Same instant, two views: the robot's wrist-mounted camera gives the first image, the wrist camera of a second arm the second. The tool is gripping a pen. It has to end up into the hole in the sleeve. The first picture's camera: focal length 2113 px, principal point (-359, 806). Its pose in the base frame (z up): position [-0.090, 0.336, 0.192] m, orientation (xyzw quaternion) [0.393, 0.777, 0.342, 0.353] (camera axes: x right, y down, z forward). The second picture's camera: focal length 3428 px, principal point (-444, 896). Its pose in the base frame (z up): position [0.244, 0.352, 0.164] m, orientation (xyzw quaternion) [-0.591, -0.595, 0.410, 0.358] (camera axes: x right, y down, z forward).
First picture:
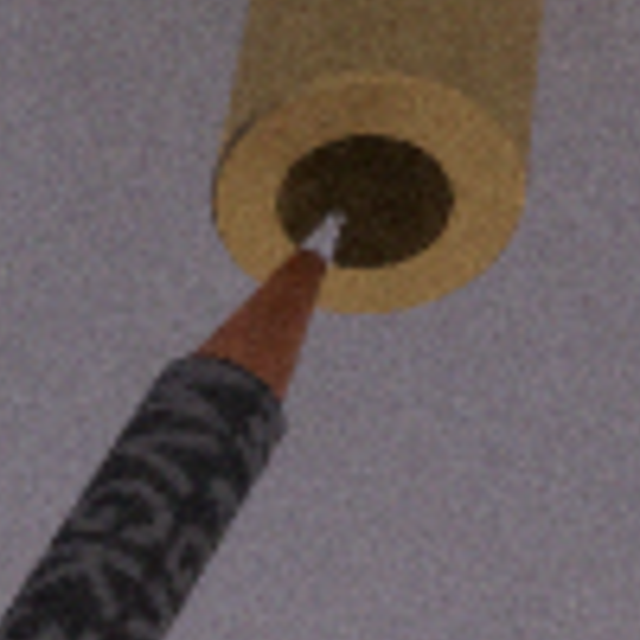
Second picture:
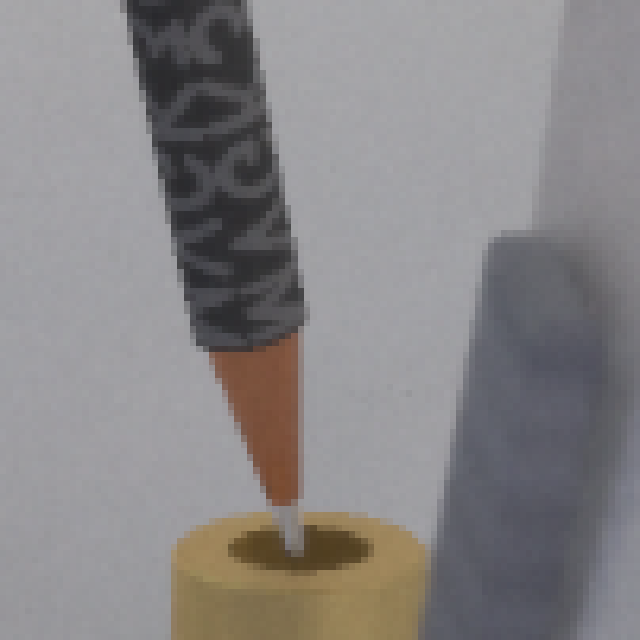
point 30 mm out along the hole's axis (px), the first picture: (310, 546)
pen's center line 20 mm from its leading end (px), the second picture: (248, 318)

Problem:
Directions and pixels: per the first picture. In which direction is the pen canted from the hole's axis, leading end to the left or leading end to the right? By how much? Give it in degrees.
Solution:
15° right

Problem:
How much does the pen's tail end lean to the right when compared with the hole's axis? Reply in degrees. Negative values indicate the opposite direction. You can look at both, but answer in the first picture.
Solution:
-15

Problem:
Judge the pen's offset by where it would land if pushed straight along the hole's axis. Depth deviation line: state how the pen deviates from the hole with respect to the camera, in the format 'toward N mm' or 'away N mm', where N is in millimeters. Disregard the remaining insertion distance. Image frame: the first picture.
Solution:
away 1 mm
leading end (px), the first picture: (335, 218)
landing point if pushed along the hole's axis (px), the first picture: (336, 215)
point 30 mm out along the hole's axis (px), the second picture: (311, 160)
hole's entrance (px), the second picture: (299, 548)
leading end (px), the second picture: (295, 552)
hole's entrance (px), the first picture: (363, 204)
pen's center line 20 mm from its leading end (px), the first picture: (213, 416)
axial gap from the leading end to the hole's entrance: 0 mm
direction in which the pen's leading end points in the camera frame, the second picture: [0.28, 0.81, 0.51]
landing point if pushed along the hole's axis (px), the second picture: (295, 556)
